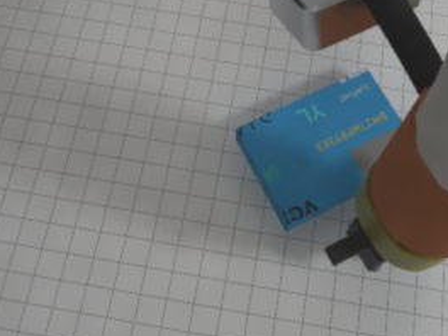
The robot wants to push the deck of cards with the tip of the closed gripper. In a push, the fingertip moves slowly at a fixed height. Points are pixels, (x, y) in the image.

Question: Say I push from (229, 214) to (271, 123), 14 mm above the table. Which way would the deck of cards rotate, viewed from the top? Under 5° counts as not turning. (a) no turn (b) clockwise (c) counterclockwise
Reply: b
